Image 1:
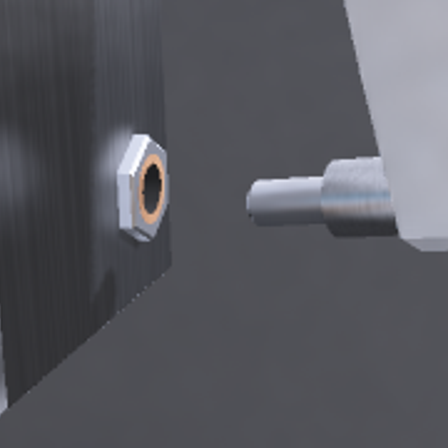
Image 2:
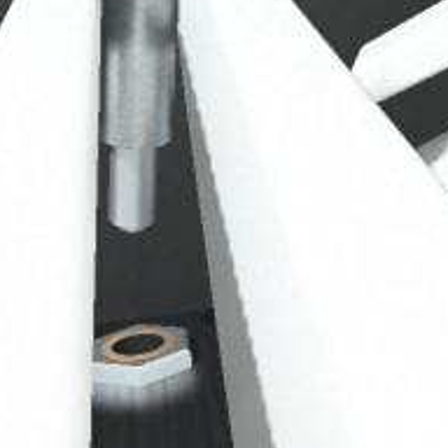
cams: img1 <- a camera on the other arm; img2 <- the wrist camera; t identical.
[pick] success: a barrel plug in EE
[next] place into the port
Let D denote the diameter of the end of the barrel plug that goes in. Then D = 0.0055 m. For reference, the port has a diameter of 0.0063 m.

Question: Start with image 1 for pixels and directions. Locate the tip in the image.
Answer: (254, 204)

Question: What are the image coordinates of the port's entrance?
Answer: (151, 188)

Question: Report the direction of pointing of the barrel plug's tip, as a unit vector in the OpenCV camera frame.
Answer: [-0.86, 0.00, 0.51]

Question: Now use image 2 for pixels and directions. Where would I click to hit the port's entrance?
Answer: (138, 344)

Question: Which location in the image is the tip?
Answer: (131, 224)

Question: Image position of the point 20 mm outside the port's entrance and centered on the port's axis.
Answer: (118, 170)

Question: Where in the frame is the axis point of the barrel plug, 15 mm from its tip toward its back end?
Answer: (136, 100)

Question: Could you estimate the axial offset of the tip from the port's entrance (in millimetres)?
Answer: 13

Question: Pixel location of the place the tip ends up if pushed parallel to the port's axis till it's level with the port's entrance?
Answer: (144, 340)

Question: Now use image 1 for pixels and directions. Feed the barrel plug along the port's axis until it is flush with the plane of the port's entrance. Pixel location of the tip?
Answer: (149, 197)

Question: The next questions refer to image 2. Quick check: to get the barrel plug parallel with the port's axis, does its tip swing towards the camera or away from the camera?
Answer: Towards

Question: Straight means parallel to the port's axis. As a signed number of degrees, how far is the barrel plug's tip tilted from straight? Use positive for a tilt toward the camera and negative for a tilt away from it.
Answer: -10°

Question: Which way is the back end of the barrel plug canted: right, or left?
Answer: It's canted right.

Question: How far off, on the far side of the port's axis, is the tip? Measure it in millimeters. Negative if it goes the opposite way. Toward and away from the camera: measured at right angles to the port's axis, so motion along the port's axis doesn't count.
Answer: 1

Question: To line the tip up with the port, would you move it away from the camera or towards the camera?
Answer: Towards

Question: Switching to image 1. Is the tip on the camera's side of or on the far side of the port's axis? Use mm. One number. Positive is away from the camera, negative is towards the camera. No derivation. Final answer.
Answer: -1

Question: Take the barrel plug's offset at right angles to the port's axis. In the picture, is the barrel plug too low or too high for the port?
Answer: It's too low in the picture.

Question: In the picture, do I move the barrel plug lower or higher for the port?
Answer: Move it higher in the picture.
